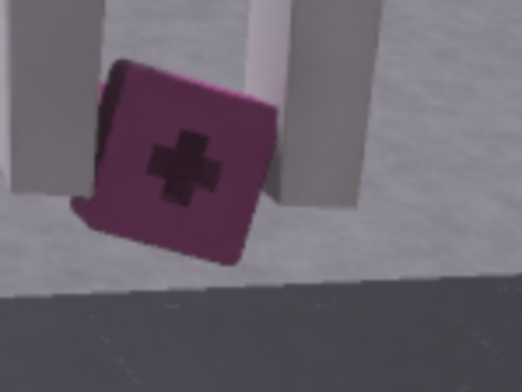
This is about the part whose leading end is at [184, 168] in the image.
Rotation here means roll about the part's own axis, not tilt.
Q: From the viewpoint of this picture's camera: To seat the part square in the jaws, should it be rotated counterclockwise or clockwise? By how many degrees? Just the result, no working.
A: Counterclockwise, 13.3 deg
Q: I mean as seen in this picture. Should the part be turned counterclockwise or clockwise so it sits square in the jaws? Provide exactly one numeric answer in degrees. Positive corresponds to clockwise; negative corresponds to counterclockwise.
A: -13.3
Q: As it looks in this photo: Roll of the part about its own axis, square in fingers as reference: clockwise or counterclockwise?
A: Clockwise
